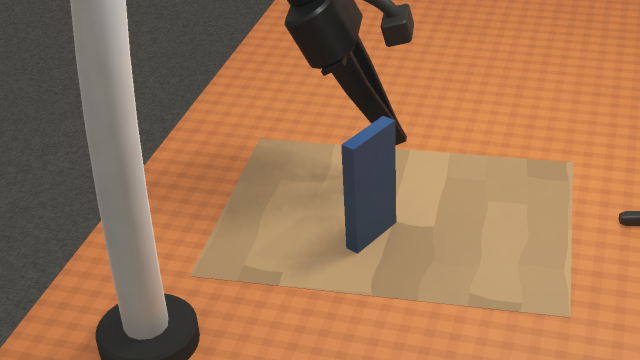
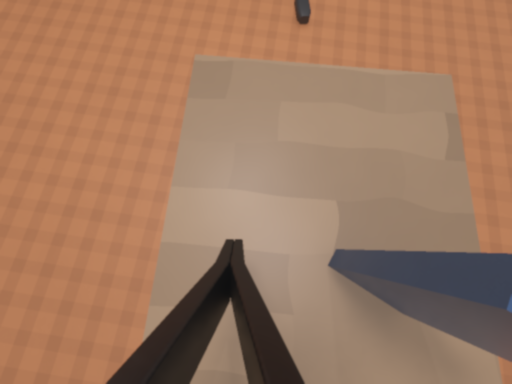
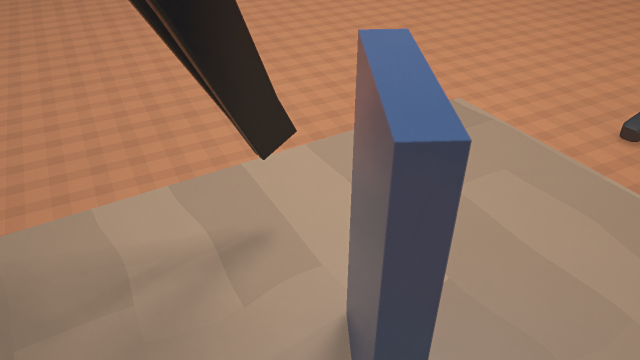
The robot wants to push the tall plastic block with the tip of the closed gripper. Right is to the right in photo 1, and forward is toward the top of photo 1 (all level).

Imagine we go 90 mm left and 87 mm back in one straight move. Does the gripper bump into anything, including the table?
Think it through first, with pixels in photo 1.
Path of the gripper's tip: (397, 142) to (312, 193)
Height above the table: 49 mm to 49 mm
Nothing is in the way.
Answer: No
